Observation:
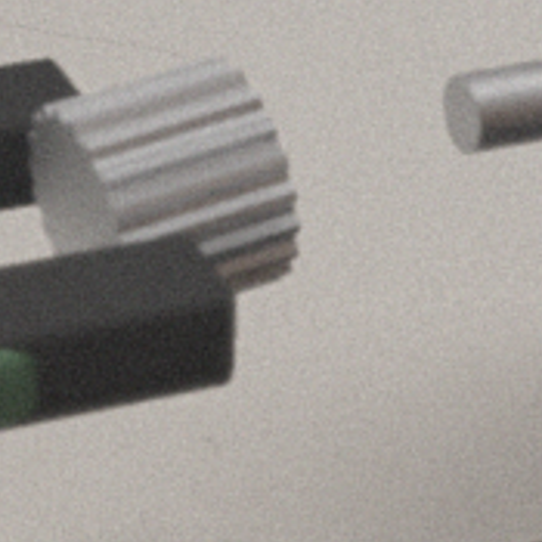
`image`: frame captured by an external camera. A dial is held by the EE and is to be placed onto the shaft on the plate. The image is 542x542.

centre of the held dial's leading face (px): x=245, y=168
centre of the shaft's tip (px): x=461, y=114
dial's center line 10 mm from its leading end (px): x=120, y=208
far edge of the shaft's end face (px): x=444, y=117
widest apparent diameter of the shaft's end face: 82 px
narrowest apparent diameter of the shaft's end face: 34 px
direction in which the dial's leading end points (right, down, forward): [0.86, -0.30, 0.41]
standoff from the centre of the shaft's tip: 17.3 mm

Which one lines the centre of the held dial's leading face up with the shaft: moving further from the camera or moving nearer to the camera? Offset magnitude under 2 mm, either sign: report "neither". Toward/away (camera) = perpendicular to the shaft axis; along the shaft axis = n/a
neither

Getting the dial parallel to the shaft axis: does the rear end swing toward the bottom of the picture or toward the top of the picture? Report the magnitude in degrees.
7° up
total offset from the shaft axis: 1.3 mm
